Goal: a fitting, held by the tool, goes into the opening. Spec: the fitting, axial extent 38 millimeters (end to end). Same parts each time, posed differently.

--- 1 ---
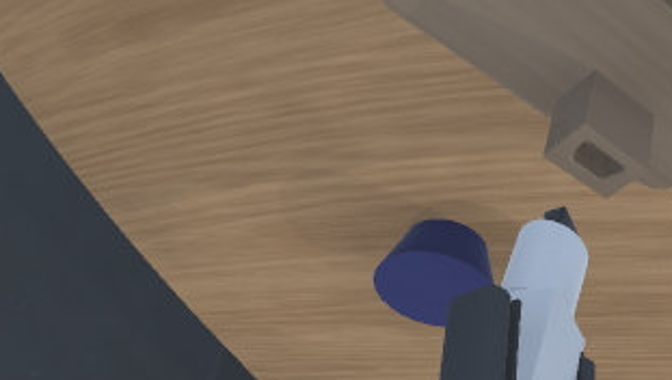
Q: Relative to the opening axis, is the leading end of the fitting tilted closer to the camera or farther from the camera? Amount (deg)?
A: 0°
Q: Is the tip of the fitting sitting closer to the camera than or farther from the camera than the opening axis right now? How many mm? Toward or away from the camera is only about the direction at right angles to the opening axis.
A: 6 mm farther
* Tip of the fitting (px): (561, 223)
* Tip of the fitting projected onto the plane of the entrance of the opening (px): (569, 182)

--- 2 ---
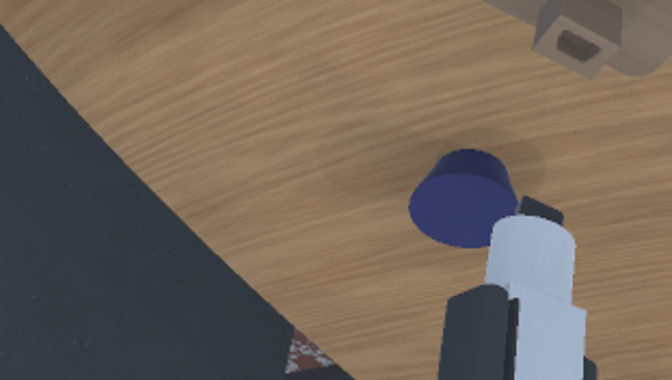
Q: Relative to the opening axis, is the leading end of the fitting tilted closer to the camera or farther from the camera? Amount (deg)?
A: 4° closer
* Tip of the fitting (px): (537, 209)
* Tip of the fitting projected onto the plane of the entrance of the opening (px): (556, 48)
